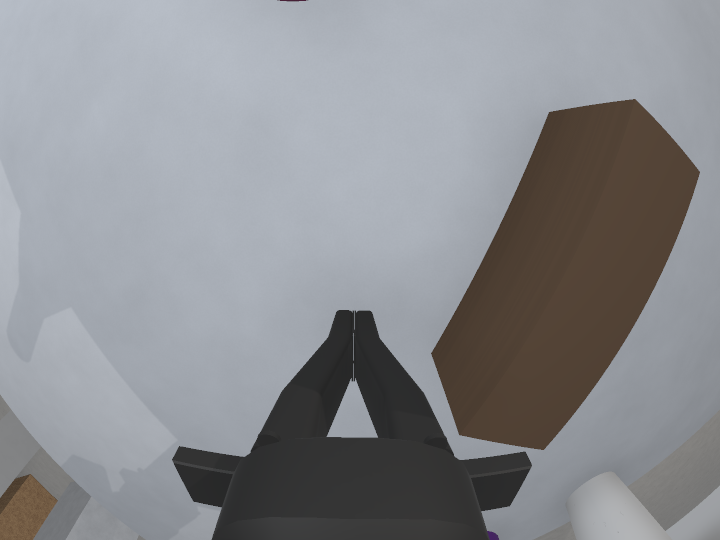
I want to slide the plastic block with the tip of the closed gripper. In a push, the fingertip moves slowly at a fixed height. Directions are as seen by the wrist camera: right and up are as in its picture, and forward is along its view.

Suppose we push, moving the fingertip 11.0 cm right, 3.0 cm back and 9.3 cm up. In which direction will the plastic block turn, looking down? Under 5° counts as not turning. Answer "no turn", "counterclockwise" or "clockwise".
clockwise
